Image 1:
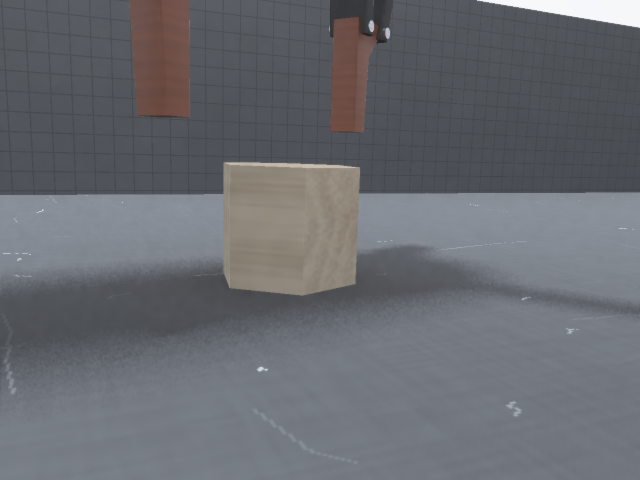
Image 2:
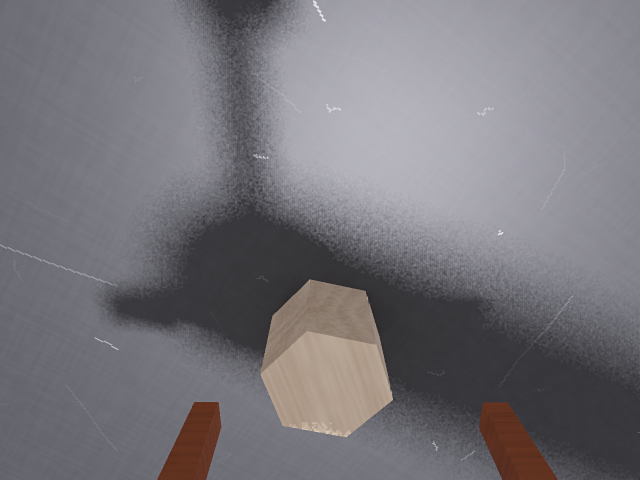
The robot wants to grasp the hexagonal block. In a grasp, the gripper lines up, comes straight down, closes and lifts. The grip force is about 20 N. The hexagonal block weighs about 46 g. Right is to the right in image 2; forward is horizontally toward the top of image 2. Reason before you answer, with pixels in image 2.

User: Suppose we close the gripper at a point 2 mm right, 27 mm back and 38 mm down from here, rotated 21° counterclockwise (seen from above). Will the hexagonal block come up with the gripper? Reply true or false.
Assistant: Open fingertips: [255, 426] and [445, 370]
Their height above the table: 18 mm
Way in: clear.
The fingers overlap it by 24 mm from their tips.
They meet a corner or a slope.
That's too steep for friction to hold.
Answer: false
